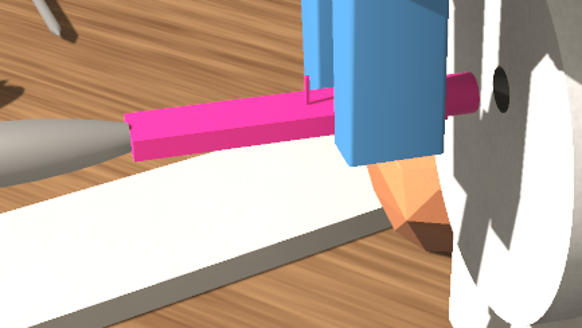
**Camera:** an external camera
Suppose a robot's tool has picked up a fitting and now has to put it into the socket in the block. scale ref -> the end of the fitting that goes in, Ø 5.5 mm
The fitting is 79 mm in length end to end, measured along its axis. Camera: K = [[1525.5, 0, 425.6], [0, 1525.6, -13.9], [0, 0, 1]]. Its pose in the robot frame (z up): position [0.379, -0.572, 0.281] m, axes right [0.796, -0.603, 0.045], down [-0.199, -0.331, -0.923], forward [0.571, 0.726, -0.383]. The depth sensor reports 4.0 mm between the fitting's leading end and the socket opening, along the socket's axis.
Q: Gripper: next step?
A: It's lined up and straight, so push it straight in.
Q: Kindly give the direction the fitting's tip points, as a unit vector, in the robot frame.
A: [0.94, -0.33, 0.03]
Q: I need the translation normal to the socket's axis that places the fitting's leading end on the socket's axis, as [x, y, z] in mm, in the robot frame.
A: [0.0, 0.0, -0.1]
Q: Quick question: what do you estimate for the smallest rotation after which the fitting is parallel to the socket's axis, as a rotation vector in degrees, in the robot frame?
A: [1, 1, 0]
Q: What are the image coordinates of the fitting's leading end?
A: (472, 92)
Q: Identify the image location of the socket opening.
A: (501, 89)
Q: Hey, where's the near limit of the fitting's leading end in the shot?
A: (479, 91)
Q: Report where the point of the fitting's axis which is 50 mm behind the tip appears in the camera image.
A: (84, 143)
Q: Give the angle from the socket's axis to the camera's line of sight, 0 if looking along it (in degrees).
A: 70°
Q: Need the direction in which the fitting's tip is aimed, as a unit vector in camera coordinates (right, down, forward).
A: [0.95, -0.10, 0.29]
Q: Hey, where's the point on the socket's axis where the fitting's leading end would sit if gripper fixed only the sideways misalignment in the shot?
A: (472, 92)
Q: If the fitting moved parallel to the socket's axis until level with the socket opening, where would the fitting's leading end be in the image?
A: (501, 89)
